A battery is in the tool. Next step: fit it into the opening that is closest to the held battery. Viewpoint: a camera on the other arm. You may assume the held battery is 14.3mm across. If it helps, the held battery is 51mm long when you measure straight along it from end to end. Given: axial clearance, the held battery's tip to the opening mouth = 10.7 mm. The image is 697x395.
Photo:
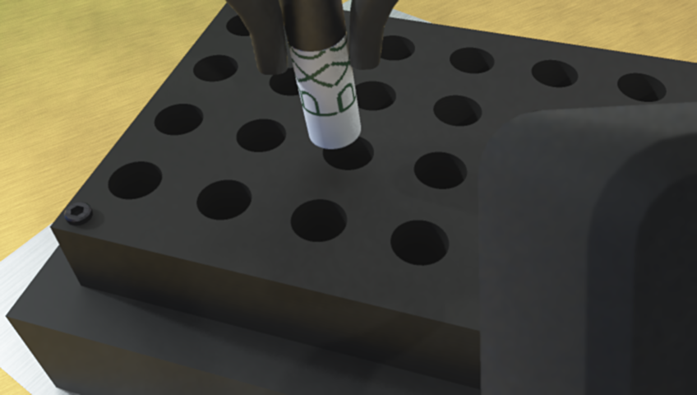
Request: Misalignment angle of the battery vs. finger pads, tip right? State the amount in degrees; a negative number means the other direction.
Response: 7
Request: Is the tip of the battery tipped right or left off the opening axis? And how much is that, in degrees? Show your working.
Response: Tip at [335, 131]
30 mm back along its center line: [317, 39]
If it were straight, that would be at [331, 37]
The difference has a component of 14.0 px left
At about 4.16 px/mm, that's 14.0 / 4.16 = 3.4 mm
Its top leans asin(3.4 / 30) = 7° that way, so its tip points right
Answer: Right, 7°
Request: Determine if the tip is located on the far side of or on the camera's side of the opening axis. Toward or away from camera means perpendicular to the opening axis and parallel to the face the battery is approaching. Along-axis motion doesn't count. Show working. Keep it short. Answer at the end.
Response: Tip at [335, 131], opening at [348, 152]
Gap along the axis ≈ 10.7 mm
Pushed straight in, it lands at [336, 160]
Its miss has a component of 7.7 px towards the camera
Scale that way ≈ 2.41 px/mm
Offset = 7.7 / 2.41 = 3.2 mm
Answer: Camera's side
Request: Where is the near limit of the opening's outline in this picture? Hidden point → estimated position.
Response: [348, 170]
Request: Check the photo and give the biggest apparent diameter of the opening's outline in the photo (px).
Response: 51 px
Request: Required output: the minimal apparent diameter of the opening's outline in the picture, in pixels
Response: 35 px
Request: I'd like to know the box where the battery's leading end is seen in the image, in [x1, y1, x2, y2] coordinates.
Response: [309, 114, 360, 149]
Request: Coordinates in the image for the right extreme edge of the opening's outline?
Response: [374, 151]
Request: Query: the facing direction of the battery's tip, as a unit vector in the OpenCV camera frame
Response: [0.12, 0.66, 0.74]
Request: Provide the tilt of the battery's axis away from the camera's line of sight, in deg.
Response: 48°
